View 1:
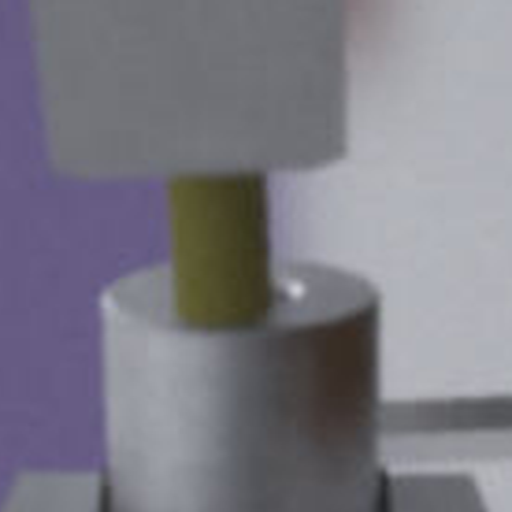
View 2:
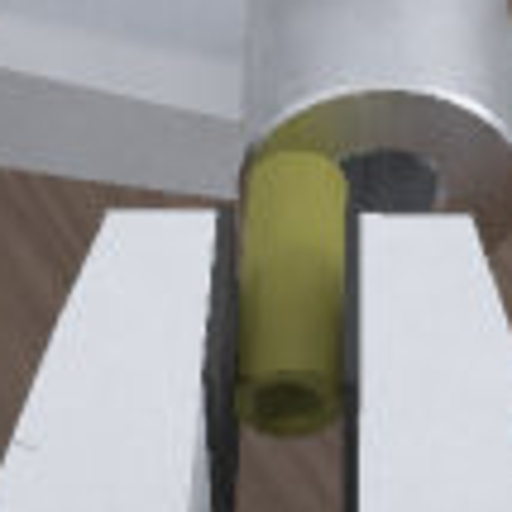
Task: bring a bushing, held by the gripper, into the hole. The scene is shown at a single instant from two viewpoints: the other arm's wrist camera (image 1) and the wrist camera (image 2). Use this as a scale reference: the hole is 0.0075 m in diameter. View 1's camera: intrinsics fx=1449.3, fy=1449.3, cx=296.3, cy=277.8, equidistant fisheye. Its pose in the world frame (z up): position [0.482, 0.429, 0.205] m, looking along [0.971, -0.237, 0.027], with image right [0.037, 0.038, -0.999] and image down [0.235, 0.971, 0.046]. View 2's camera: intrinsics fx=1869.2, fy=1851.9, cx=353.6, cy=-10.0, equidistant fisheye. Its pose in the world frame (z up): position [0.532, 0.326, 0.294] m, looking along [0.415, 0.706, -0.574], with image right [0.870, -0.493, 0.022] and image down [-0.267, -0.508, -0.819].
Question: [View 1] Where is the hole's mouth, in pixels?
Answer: (241, 290)
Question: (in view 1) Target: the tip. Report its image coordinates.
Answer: (224, 310)
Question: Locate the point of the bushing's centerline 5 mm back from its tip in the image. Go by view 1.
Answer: (220, 237)
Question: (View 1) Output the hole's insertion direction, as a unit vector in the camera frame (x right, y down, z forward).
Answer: [0.00, 0.96, 0.26]
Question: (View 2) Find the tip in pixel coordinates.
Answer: (297, 187)
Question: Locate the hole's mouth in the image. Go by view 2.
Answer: (383, 195)
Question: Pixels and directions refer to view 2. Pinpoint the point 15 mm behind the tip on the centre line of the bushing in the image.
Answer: (289, 350)
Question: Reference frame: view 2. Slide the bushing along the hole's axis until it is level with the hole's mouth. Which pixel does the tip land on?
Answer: (297, 184)
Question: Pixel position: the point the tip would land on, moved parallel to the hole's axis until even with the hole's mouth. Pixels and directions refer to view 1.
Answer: (224, 313)
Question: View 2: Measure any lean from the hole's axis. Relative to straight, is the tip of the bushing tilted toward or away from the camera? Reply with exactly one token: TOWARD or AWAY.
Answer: AWAY
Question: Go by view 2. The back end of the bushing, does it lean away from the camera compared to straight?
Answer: No
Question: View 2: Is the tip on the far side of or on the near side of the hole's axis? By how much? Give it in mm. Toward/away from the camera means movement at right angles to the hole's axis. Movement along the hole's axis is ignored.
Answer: Near side, 1.0 mm
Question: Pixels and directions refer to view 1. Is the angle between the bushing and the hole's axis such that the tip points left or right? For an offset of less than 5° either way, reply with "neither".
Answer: neither
